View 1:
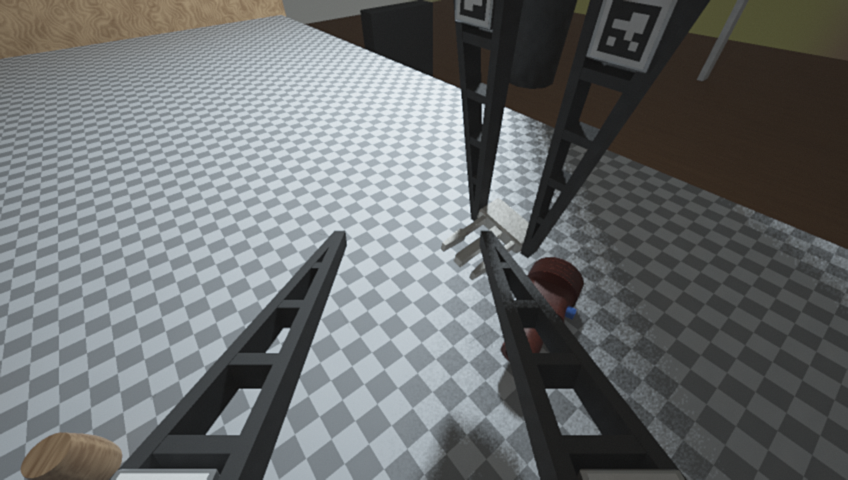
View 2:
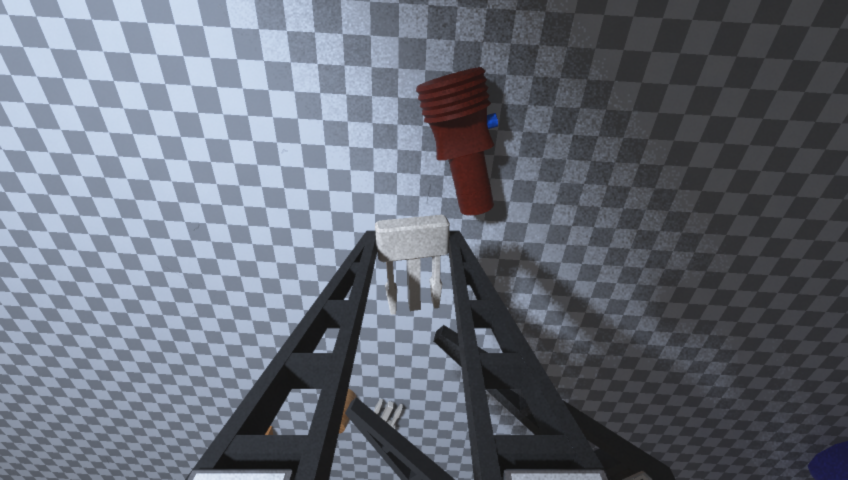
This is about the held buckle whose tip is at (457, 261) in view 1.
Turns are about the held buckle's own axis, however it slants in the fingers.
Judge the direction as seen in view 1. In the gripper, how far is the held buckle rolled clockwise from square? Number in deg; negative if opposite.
11
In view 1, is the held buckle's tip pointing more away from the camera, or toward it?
toward
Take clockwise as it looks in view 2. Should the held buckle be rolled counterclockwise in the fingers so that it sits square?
no
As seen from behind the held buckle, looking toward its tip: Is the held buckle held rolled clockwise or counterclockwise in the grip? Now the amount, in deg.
counterclockwise, 11 degrees
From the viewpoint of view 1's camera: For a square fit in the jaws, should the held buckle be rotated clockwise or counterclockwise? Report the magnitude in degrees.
counterclockwise, 11 degrees
